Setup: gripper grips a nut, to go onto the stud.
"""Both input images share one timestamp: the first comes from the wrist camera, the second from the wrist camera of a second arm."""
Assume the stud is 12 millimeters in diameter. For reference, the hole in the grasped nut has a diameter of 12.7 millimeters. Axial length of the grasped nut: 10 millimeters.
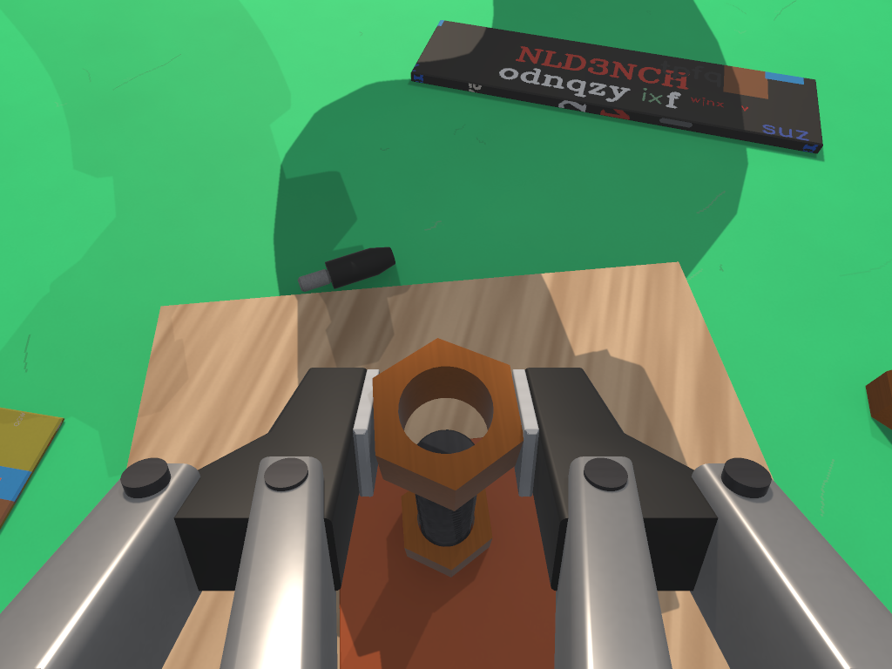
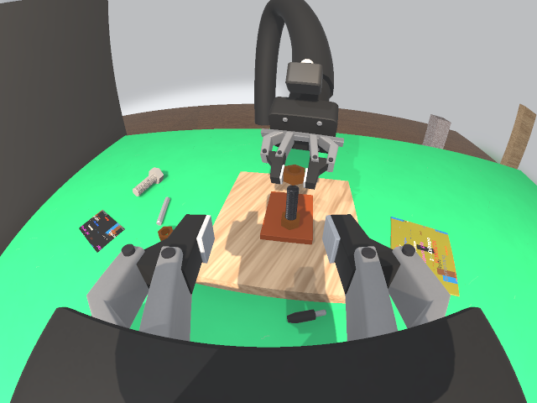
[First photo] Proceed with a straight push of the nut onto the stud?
Yes. It's lined up and straight, so slide it straight on.
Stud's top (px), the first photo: (445, 461)
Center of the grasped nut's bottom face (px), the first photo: (445, 436)
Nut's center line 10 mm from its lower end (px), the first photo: (445, 408)
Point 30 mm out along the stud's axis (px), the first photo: (445, 376)
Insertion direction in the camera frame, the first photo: [0.00, 0.53, 0.85]
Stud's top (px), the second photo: (293, 188)
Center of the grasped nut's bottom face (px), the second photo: (293, 179)
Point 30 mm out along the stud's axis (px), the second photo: (295, 160)
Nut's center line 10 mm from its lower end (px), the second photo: (294, 170)
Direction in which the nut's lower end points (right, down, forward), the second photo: [0.00, 0.79, 0.61]
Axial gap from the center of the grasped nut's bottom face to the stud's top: 10.2 mm
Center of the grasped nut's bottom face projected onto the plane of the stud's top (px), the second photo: (293, 188)
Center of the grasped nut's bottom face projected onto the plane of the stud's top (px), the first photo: (445, 459)
